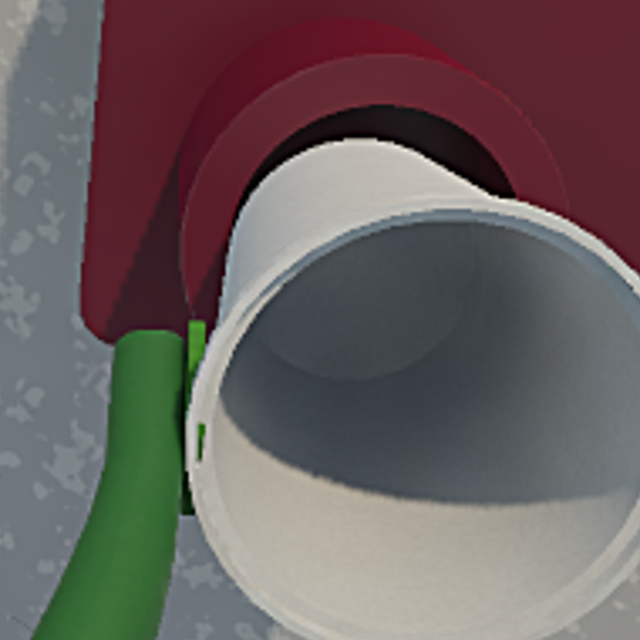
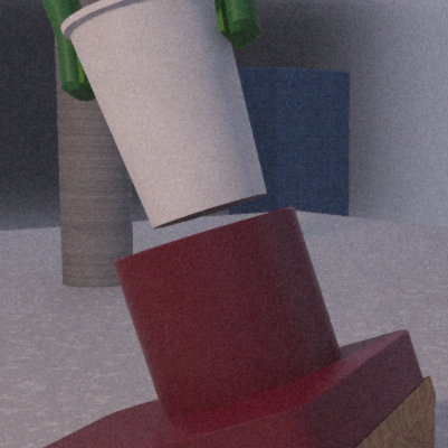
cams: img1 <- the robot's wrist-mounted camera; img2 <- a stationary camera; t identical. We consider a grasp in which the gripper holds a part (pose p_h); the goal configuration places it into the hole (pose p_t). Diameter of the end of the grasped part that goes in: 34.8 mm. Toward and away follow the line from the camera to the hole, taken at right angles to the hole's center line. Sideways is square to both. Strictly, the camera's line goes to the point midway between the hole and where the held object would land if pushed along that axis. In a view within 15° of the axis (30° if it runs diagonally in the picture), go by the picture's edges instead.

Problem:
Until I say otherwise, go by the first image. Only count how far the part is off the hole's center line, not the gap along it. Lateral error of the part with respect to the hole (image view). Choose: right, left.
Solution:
Left
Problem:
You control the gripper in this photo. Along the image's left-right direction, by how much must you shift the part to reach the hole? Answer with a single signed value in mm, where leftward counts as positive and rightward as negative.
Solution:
-3.5 mm
